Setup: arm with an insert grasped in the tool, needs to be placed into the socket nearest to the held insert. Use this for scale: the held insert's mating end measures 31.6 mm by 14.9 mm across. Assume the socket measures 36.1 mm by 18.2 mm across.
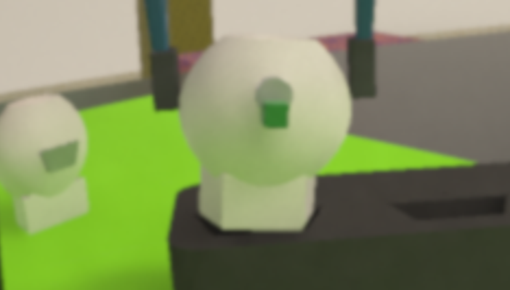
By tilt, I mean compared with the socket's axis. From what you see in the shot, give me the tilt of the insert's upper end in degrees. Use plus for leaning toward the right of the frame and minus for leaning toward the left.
7°
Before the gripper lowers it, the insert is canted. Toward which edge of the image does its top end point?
Right
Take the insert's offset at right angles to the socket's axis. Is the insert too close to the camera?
Yes.
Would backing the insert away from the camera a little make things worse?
No
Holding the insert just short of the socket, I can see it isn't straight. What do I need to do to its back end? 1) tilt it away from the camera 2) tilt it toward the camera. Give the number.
2
